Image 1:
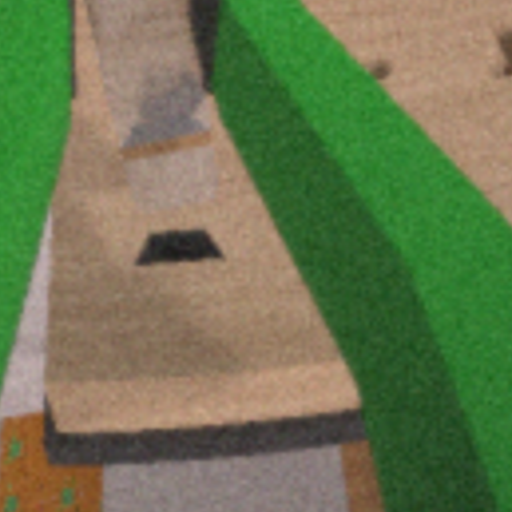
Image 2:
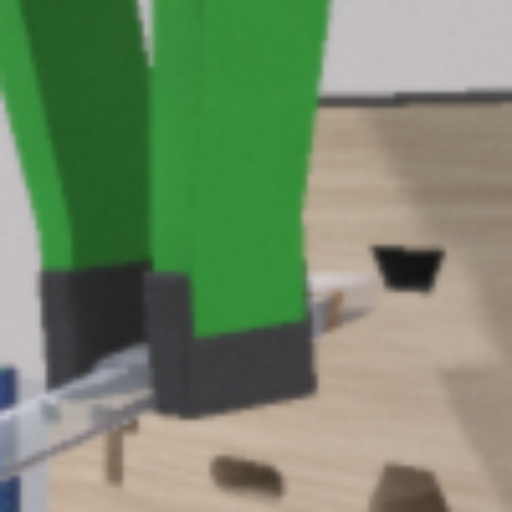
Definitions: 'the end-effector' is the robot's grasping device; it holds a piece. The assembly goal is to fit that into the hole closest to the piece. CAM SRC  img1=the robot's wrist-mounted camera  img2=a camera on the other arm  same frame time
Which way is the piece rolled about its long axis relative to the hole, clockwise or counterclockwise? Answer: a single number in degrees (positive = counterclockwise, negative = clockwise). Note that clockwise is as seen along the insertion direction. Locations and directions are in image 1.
3

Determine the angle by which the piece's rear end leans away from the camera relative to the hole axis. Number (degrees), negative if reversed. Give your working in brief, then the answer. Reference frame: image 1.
If it were straight, the piece would be seen about 38° from end-on
It's seen about 49° from end-on
Its rear end leans 49 - 38 = 11° farther from the camera, so its tip points closer to the camera
Answer: 11

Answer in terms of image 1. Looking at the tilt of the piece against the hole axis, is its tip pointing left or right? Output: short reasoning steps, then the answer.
Tip at (177, 197)
30 mm back along its center line: (144, 33)
If it were straight, that would be at (172, 54)
The difference has a component of 27.6 px left
At about 7.57 px/mm, that's 27.6 / 7.57 = 3.6 mm
Its rear end leans asin(3.6 / 30) = 7° that way, so its tip points right
Answer: right
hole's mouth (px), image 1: (178, 246)
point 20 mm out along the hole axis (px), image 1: (176, 167)
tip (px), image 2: (358, 288)
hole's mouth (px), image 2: (407, 269)
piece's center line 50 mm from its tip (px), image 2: (110, 397)
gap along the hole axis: 10.4 mm
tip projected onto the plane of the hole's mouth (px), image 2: (407, 282)
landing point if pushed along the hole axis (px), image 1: (177, 236)

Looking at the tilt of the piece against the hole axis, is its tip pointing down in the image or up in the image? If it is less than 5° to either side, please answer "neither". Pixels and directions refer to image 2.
up

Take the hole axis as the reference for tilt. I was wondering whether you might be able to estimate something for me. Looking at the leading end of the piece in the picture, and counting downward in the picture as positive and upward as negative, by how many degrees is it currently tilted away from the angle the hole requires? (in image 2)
-11°
